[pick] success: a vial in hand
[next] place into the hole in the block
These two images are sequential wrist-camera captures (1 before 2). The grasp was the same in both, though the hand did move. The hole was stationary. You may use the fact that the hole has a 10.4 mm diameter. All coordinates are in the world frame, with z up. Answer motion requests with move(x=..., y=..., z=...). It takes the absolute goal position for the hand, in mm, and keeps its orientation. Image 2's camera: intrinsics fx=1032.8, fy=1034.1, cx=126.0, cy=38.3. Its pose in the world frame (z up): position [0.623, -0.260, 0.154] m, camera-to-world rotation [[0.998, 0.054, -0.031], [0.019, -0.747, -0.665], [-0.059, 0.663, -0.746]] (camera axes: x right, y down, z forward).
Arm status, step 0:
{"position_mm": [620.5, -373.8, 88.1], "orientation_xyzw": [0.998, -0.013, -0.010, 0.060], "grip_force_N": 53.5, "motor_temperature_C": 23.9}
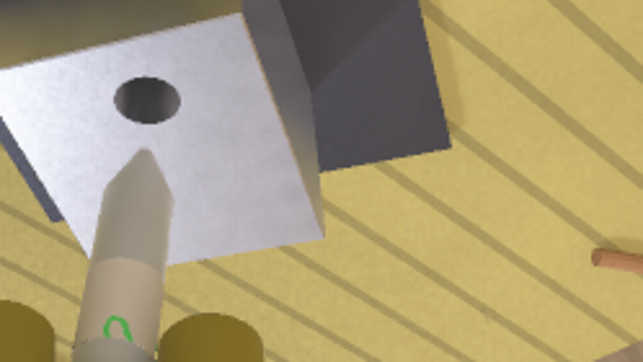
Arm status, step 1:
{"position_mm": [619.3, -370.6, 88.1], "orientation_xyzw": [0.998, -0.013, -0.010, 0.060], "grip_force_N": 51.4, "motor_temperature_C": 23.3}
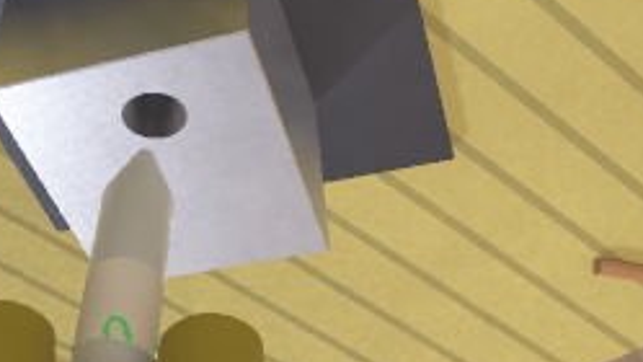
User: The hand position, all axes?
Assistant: [619.3, -370.6, 88.1]
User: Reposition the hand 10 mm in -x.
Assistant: move(x=609.3, y=-370.6, z=88.1)
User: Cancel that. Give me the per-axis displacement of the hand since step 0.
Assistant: [-1.2, 3.2, 0.0]
